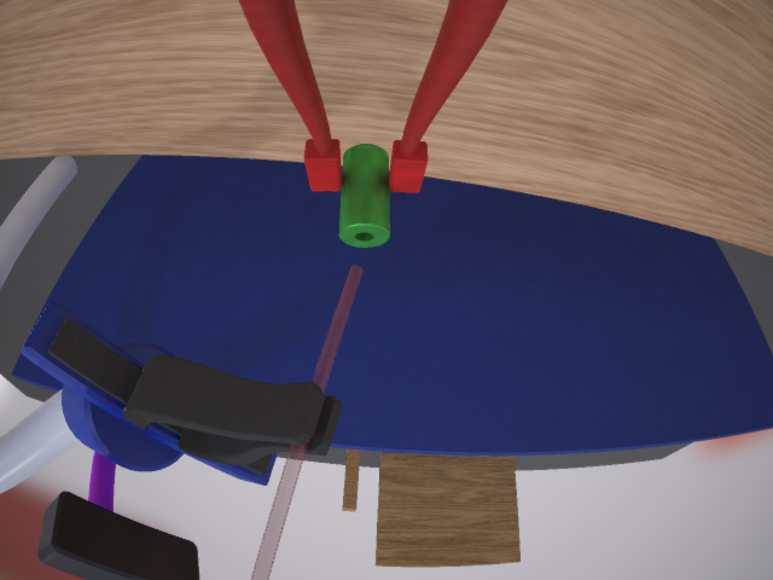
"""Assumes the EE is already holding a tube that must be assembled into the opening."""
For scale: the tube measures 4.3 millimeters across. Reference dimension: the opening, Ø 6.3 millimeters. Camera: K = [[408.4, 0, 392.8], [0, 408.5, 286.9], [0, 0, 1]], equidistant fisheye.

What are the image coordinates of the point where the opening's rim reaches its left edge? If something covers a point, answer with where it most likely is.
(355, 236)
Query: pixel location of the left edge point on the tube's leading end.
(350, 268)
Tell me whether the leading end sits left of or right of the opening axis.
left
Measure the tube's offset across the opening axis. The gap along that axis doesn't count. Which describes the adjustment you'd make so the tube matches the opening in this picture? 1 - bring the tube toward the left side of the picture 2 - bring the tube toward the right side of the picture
2
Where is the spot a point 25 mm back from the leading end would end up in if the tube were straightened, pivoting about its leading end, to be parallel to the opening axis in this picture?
(356, 341)
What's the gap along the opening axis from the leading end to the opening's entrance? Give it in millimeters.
8.6 mm
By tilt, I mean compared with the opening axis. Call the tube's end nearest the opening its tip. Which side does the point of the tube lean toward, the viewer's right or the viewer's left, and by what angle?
The viewer's right, 14°
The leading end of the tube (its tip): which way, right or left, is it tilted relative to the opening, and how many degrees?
Right, 14°
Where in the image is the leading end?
(357, 269)
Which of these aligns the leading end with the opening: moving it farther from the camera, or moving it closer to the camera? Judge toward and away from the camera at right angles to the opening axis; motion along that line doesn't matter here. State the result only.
closer
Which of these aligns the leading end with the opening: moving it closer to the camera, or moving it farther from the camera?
closer
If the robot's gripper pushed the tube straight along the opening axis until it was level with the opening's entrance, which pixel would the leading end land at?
(357, 246)
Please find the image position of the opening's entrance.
(364, 236)
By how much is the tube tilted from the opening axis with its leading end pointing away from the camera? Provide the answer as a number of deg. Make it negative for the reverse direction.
16
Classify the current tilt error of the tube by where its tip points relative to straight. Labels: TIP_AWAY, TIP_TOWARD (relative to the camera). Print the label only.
TIP_AWAY
